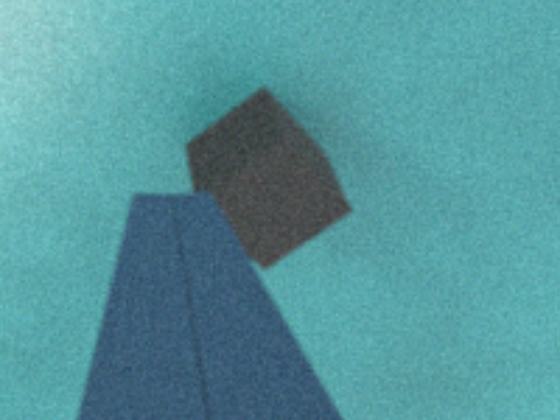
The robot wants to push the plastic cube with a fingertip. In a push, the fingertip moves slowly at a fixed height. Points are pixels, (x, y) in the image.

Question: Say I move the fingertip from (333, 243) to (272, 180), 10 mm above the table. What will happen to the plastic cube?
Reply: It slides along with almost no turn.
